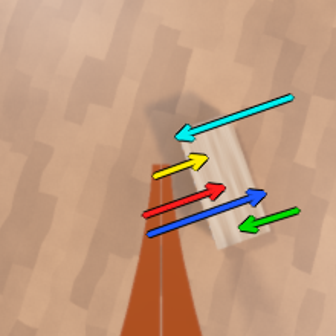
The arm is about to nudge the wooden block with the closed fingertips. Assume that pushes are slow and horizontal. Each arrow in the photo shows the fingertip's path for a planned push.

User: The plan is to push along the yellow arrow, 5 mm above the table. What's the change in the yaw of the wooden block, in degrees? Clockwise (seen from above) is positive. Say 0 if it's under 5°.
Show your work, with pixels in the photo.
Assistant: The push goes from (155, 176) to (204, 158).
In the photo, it goes mostly right.
The center of mass is at (220, 177).
The push's line passes above the center of mass.
Pushing right, above the center of mass, turns it clockwise.
Answer: 18
